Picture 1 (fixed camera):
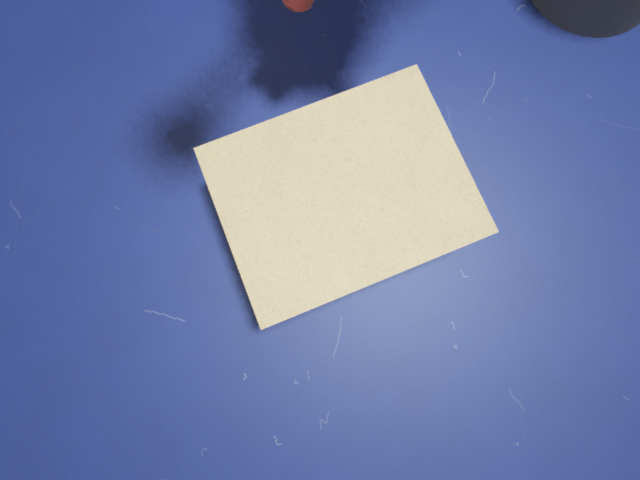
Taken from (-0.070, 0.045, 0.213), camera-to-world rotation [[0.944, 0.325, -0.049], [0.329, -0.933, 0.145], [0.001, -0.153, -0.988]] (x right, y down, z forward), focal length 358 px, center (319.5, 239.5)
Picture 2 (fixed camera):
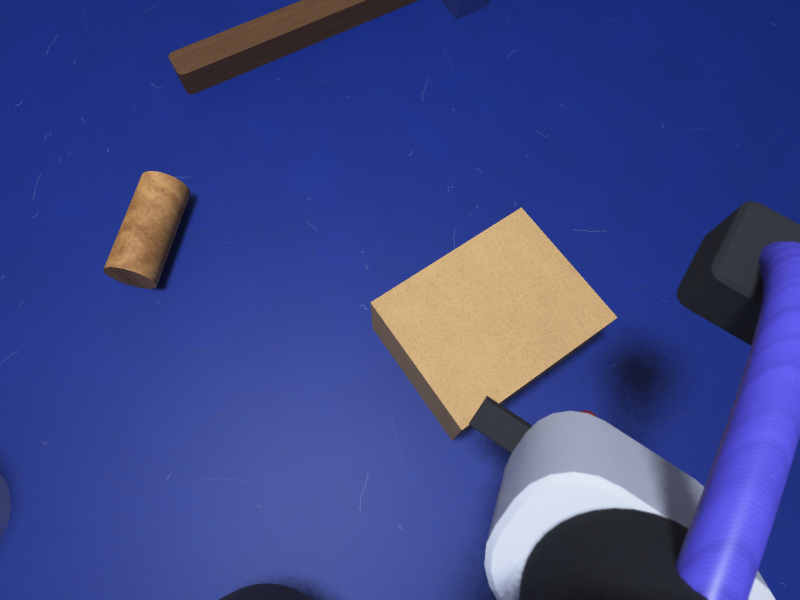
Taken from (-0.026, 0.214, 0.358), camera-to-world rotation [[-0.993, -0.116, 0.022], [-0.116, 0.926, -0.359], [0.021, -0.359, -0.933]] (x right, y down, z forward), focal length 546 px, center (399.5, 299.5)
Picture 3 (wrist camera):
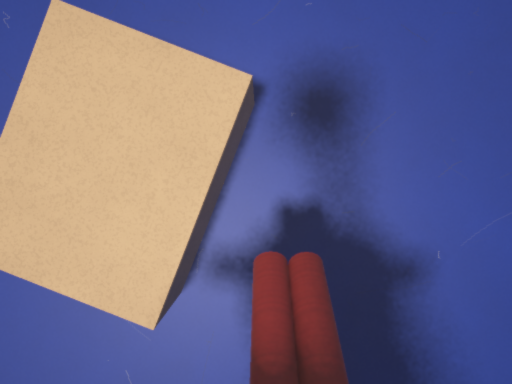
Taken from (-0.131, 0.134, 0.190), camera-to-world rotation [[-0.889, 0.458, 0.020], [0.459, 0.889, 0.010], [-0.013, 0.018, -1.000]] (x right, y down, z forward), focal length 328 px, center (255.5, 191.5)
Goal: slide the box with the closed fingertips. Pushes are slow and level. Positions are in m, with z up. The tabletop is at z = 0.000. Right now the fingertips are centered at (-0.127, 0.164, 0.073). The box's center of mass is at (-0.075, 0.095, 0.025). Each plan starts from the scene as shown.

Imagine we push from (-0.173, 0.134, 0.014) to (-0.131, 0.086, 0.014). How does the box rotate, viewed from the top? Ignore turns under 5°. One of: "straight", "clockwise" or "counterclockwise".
counterclockwise

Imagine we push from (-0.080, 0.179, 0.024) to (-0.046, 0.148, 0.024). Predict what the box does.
It slides, and turns clockwise by about 20° (seen from above).

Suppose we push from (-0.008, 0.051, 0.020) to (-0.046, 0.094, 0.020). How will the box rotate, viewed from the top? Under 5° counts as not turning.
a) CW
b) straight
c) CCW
c

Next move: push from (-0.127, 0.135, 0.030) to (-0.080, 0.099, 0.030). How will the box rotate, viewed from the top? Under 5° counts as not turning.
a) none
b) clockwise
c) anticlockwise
a

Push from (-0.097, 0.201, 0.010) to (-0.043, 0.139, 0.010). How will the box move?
It slides, and turns clockwise by about 25° (seen from above).

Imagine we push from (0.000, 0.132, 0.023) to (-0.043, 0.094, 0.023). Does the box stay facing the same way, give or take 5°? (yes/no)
no
